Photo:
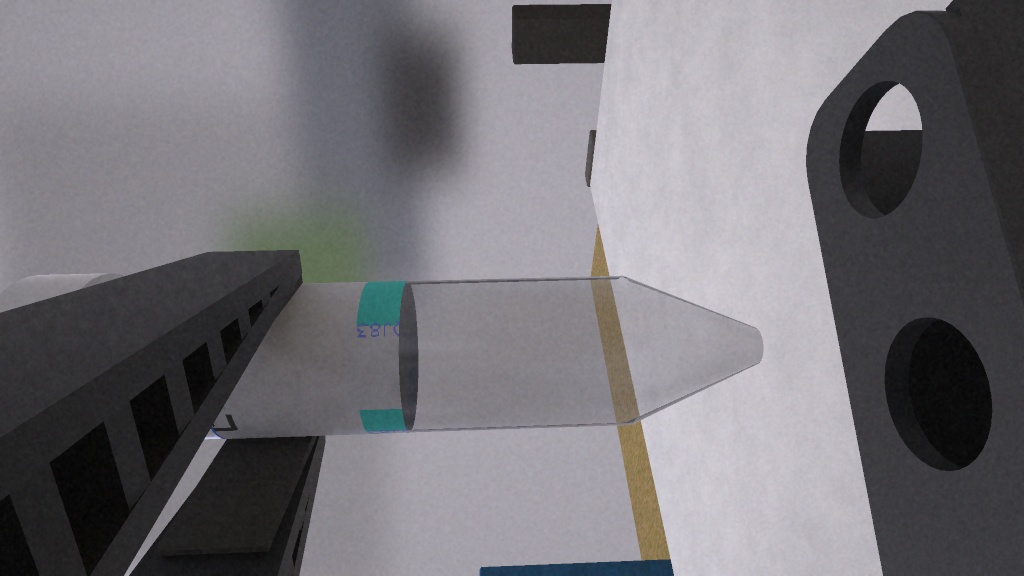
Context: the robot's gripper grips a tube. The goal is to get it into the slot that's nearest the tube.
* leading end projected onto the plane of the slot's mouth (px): (945, 340)
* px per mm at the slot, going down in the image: 5.2
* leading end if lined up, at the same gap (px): (748, 398)
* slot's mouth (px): (931, 392)
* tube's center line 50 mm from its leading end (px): (489, 353)

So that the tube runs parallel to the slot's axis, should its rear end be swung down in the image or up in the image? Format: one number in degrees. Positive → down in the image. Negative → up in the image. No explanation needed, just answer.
0

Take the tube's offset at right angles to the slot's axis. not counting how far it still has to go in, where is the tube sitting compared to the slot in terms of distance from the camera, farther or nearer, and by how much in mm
nearer, 5.4 mm

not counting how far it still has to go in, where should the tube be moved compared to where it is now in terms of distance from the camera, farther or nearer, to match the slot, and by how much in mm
farther, 5.4 mm
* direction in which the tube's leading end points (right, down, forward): [1.00, -0.03, 0.04]
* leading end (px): (755, 345)
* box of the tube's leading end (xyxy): [747, 327, 763, 364]
